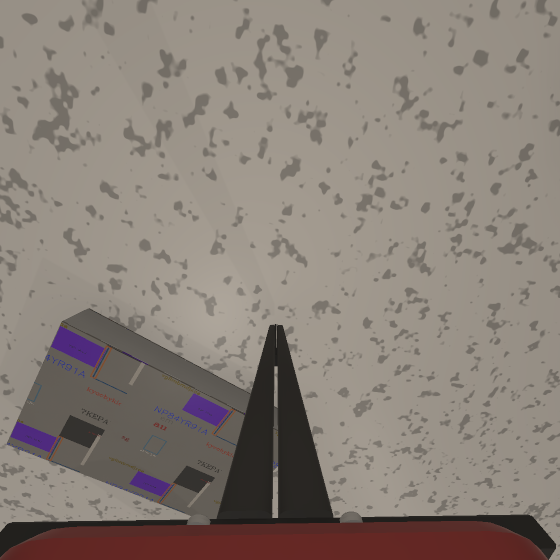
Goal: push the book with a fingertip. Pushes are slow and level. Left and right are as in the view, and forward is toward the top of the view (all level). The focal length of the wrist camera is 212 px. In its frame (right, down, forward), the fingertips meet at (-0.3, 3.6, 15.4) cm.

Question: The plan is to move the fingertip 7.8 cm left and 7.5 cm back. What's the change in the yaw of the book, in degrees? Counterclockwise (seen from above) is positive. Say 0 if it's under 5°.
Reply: 0
